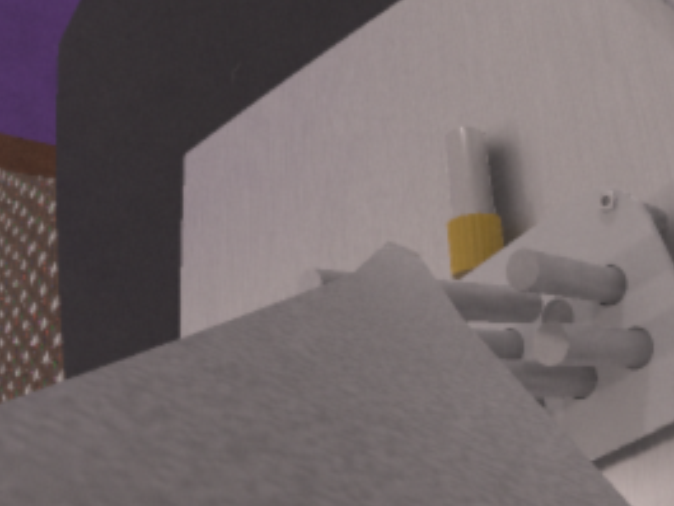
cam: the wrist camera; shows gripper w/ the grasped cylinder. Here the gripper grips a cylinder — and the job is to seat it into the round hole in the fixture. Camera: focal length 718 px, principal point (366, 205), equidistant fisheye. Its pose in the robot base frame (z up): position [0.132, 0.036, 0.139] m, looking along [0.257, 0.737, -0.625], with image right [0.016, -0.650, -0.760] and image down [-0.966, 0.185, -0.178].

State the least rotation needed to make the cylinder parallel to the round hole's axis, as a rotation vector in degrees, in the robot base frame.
[3, 2, 0]
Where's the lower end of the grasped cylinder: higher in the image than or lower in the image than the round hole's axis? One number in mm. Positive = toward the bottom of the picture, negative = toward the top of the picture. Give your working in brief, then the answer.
Tip at (528, 305), round hole at (557, 318)
Gap along the axis ≈ 10.1 mm
Pushed straight in, it lands at (559, 308)
Its miss has a component of 9.4 px toward the top of the picture
Scale that way ≈ 5.09 px/mm
Offset = 9.4 / 5.09 = 1.8 mm
So: -1.8
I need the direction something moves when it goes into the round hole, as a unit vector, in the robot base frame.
[0.00, 0.00, -1.00]
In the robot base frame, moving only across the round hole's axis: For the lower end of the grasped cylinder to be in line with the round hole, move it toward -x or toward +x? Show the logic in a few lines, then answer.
Move toward the bottom of the picture ≈ 1.8 mm, along [-0.98, 0.19, 0.00]
Move away from the viewer ≈ 0.2 mm, along [0.19, 0.98, 0.00]
x: 1.8 × -0.98 + 0.2 × 0.19 = -1.7 mm
So: -x
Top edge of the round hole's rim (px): (559, 298)
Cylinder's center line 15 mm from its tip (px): (472, 302)
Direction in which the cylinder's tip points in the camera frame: [0.79, 0.13, 0.60]
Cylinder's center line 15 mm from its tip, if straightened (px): (476, 298)
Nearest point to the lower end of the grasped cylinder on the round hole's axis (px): (526, 314)
